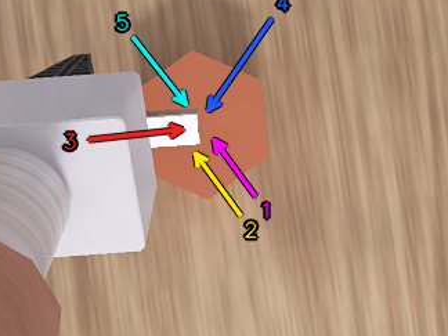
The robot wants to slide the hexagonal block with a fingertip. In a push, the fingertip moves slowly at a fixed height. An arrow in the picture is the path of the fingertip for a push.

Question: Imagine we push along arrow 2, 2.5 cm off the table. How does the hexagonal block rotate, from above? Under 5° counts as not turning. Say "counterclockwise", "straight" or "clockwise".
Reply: clockwise
